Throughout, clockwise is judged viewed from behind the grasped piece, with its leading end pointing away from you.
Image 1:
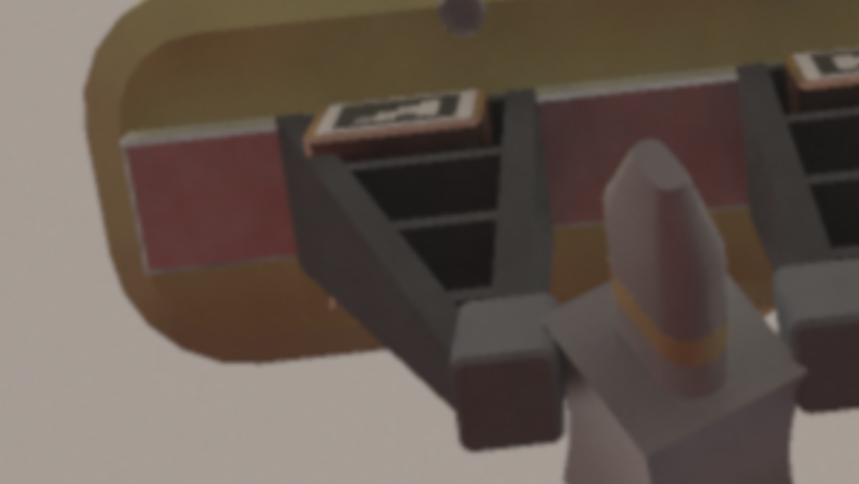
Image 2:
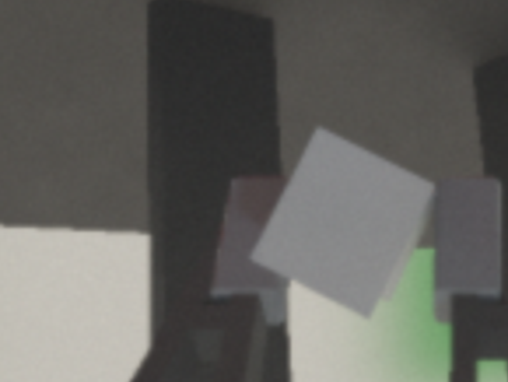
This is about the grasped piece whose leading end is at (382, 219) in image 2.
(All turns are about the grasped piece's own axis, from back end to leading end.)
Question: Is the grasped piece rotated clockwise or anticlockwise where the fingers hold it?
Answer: clockwise
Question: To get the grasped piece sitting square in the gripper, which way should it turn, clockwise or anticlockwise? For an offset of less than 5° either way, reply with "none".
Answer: anticlockwise
